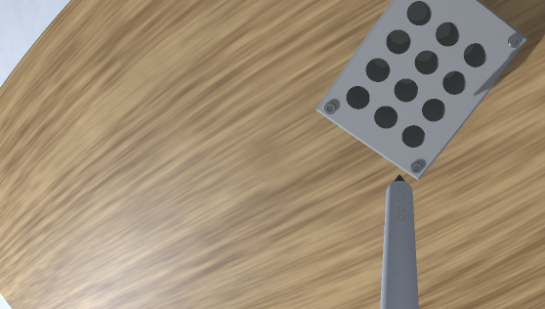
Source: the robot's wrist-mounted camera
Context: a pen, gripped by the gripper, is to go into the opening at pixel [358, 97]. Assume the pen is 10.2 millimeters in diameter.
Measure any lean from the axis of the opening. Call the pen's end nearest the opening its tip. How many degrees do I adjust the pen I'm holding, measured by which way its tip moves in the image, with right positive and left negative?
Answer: 2°
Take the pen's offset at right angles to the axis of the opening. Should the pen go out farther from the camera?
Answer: No
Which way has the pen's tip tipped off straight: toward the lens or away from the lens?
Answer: Toward the lens, by 4°.
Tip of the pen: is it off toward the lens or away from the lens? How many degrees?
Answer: Toward the lens, 4°
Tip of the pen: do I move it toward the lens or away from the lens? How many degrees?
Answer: Away from the lens, 4°
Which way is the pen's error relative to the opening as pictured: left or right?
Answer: Right
